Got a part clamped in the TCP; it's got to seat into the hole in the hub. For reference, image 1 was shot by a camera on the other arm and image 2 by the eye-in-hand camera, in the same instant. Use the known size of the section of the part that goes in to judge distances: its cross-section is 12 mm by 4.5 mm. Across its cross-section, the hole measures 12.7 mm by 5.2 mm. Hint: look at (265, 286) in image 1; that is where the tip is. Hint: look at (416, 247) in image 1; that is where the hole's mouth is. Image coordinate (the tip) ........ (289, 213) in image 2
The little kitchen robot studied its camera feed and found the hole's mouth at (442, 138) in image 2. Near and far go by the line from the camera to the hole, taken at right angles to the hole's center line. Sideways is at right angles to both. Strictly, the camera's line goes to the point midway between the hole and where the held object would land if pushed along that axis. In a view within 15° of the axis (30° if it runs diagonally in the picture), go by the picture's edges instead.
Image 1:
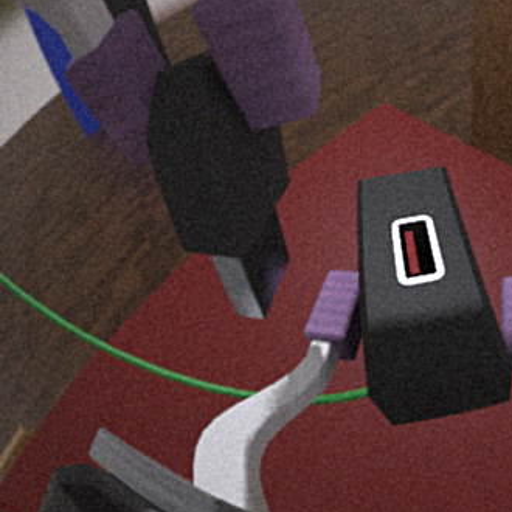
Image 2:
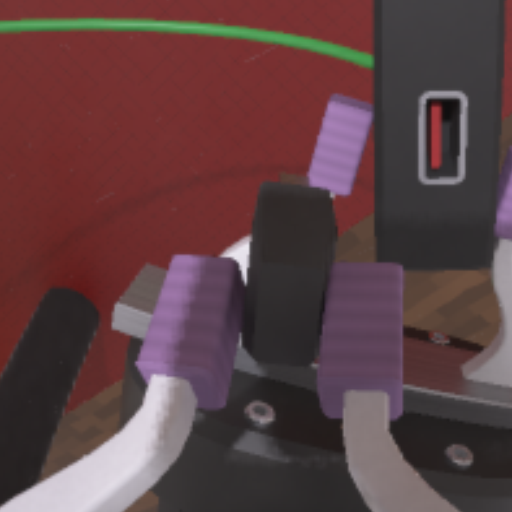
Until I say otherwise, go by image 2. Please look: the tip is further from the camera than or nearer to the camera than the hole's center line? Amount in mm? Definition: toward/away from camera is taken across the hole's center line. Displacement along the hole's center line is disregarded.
further, 10 mm

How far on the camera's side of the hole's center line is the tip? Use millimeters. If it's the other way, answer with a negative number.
-10

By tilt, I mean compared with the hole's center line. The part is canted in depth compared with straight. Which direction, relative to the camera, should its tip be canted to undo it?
Toward the camera

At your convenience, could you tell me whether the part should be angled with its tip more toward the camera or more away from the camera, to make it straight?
Toward

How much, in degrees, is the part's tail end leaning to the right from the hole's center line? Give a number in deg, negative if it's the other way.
7

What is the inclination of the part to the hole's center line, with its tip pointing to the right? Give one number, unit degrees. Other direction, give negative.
-7

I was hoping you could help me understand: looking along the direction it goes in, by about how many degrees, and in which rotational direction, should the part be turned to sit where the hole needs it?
10° counterclockwise

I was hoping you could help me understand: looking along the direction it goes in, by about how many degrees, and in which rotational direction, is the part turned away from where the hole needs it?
10° clockwise

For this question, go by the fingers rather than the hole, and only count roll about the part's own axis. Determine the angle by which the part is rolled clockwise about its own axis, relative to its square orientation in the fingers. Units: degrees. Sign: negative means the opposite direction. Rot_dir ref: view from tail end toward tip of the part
9
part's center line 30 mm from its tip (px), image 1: (209, 68)
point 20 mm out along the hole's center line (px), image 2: (459, 192)
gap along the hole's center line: 6 mm
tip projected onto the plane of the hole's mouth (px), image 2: (294, 195)
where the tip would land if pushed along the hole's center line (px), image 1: (282, 312)
